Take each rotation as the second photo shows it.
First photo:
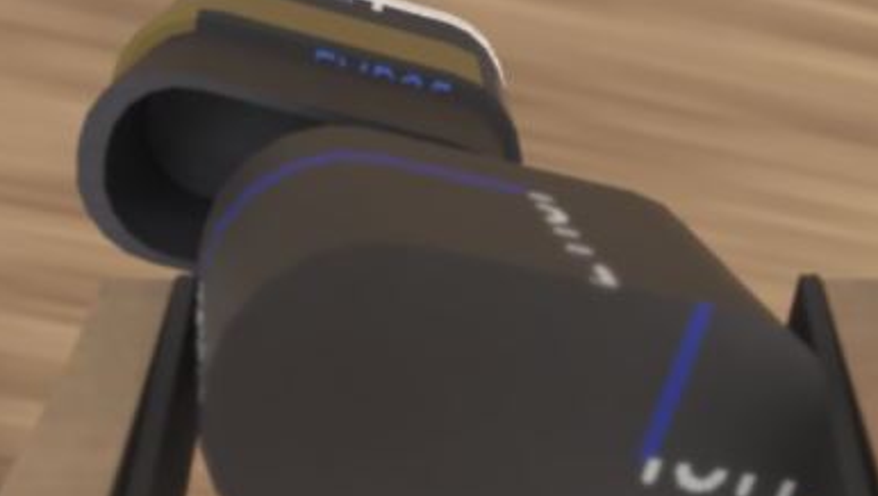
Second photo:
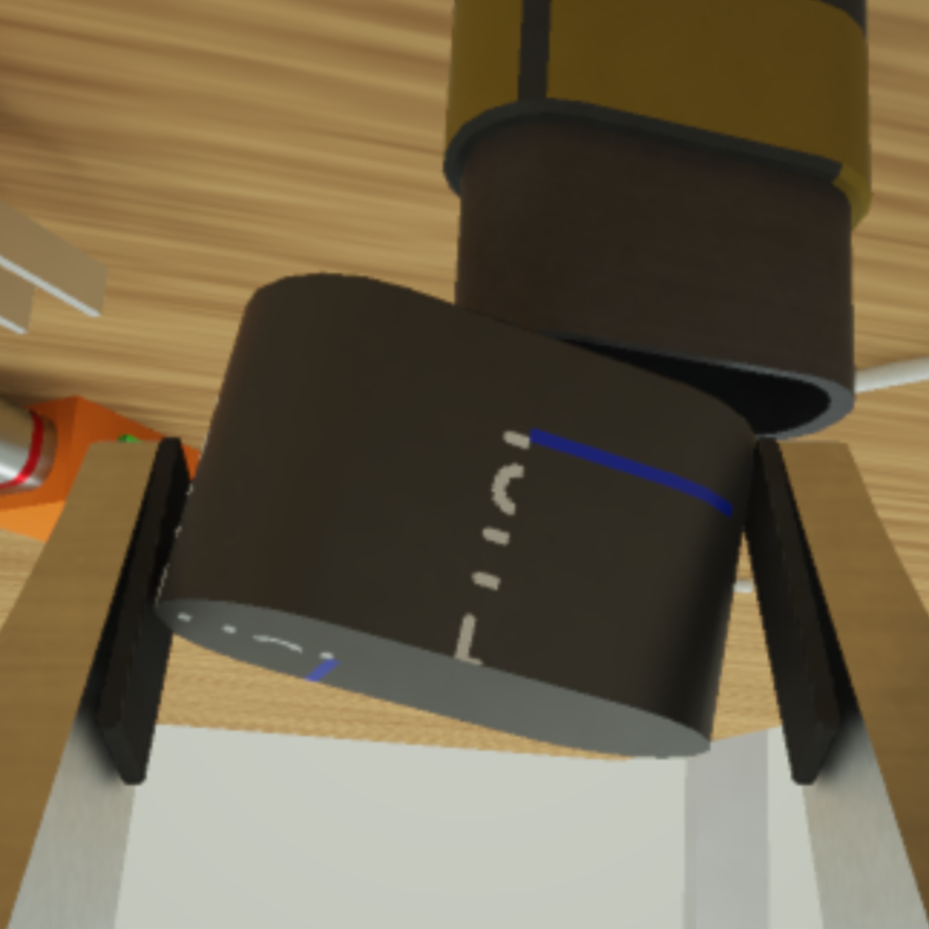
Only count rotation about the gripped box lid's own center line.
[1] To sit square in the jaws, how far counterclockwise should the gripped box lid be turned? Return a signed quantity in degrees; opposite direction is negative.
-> +17

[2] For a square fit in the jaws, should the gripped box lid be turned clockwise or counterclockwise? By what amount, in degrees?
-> 17° counterclockwise

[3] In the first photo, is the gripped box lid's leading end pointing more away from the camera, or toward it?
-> away
